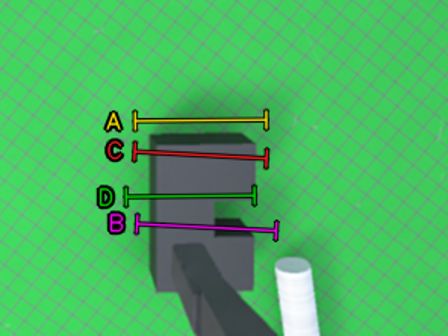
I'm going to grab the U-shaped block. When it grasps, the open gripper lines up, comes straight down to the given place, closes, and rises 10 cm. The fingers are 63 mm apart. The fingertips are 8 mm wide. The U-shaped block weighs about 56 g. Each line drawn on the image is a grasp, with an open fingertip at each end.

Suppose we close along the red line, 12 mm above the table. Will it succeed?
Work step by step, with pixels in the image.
Open fingertips: [134, 151] and [266, 158]
Way in: clear.
The fingers overlap it by 10 mm from their tips.
Width at the pads: 45 mm
Once gripped, the pads press on it about 5° from head-on.
Weight: about 56 g
Center of mass: [196, 210], 27 mm horizontally from the middle of where it's gripped
The pads can hold that.
Answer: Yes.
